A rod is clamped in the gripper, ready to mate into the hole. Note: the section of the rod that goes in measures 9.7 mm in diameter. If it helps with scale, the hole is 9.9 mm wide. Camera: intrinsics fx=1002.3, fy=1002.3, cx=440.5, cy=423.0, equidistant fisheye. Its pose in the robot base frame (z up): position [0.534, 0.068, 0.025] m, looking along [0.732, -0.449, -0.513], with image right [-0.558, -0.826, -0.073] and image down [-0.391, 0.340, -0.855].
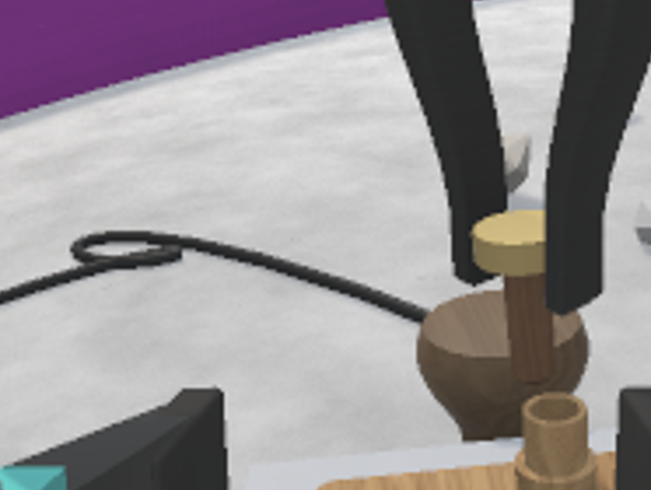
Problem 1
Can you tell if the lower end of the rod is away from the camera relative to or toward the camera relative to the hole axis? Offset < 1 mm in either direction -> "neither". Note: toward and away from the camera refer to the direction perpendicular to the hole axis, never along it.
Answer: Away
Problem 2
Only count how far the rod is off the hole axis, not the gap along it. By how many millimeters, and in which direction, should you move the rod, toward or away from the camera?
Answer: 13.3 mm toward the camera
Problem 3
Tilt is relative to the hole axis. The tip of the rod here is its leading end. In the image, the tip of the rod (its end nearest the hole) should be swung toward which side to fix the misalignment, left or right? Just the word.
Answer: left
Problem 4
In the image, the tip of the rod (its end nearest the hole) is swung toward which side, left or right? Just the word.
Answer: right
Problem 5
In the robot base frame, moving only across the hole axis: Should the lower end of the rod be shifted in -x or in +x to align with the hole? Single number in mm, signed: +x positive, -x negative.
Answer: -13.0
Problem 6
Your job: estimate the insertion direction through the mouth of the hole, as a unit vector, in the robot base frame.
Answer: [0.00, 0.00, -1.00]
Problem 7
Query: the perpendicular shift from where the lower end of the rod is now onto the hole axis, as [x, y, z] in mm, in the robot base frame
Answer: [-13.0, 5.0, 0.0]
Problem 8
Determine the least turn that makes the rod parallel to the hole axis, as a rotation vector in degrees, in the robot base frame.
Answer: [2, -1, 0]
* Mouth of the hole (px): (554, 408)
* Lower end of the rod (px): (534, 376)
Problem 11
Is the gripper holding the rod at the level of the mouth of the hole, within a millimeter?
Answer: Yes
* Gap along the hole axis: 0.3 mm
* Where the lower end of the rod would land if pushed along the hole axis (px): (534, 378)
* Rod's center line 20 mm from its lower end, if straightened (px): (531, 291)
